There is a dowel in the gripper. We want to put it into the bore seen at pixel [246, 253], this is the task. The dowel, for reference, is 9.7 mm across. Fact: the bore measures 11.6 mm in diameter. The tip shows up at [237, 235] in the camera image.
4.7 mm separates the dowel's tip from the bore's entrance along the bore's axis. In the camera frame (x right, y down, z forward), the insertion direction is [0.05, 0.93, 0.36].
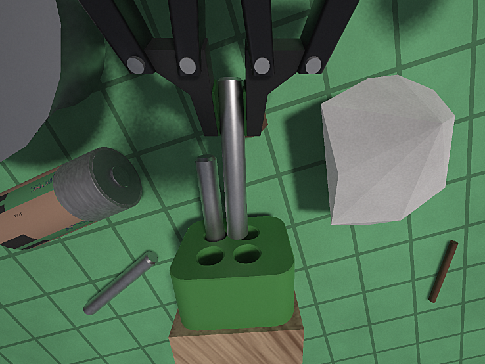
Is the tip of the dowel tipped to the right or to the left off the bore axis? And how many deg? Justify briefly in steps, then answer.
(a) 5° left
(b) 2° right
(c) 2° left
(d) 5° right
Tip at [237, 235]
50 mm back along its center line: [232, 129]
If it were straight, that would be at [228, 129]
The difference has a component of 4.5 px to the right
At about 2.52 px/mm, that's 4.5 / 2.52 = 1.8 mm
Its tail end leans asin(1.8 / 50) = 2° that way, so its tip points to the left
=> c

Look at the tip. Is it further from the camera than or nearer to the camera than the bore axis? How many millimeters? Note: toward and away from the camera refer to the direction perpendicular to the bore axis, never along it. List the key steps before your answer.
Tip at [237, 235], bore at [246, 253]
Gap along the axis ≈ 4.7 mm
Pushed straight in, it lands at [238, 243]
Its miss has a component of 10.5 px further from the camera
Scale that way ≈ 1.36 px/mm
Offset = 10.5 / 1.36 = 7.7 mm
=> 7.7 mm further

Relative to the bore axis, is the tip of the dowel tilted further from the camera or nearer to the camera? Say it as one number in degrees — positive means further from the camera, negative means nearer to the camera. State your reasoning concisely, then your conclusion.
If it were straight, the dowel would be seen about 56° from end-on
It's seen about 56° from end-on
Its tail end leans 56 - 56 = 0°
=> 0
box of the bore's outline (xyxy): [234, 245, 259, 262]
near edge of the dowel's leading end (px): [237, 240]
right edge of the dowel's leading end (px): [245, 235]
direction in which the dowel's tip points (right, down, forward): [0.01, 0.94, 0.34]
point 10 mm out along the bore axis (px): [245, 234]
